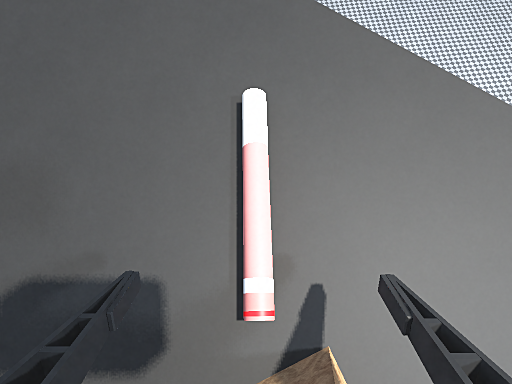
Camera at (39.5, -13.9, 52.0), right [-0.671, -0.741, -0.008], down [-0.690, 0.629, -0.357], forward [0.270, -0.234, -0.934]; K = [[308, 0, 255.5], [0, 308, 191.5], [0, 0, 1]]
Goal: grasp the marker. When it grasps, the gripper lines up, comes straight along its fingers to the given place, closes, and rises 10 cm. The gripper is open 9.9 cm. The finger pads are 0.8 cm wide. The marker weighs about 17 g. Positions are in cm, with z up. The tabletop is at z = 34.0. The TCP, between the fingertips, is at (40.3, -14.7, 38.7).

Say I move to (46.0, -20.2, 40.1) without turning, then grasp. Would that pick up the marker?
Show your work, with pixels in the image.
Open fingertips: (157, 100) and (371, 101)
Their height above the table: 6.1 cm
Way in: clear.
Between the pads: nothing. They close 5.6 cm short of it.
Answer: No.
